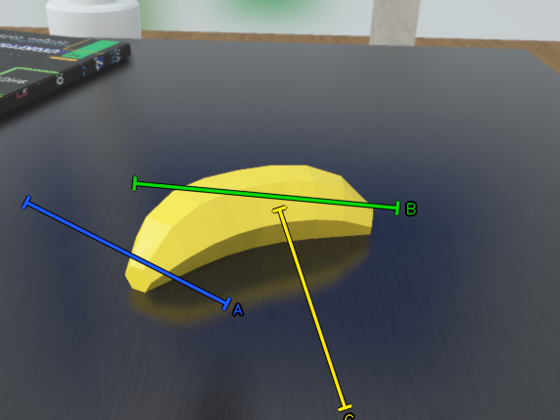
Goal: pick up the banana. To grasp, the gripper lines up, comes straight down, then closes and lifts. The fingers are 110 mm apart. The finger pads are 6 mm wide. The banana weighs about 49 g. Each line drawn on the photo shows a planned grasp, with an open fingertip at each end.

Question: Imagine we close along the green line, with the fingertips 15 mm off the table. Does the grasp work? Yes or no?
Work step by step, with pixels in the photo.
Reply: Open fingertips: [134, 183] and [397, 208]
Way in: clear.
The fingers overlap it by 12 mm from their tips.
They meet a corner or a slope.
That's too steep for friction to hold.
Answer: No
